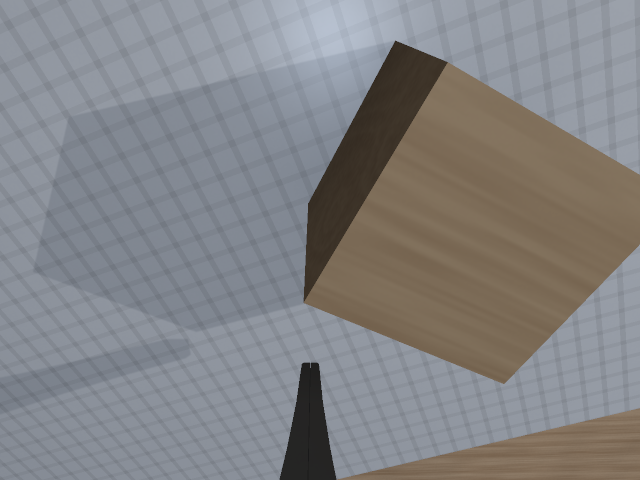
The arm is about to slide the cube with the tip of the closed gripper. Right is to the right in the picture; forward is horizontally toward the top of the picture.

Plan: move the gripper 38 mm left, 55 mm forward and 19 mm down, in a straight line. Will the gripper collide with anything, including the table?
No.
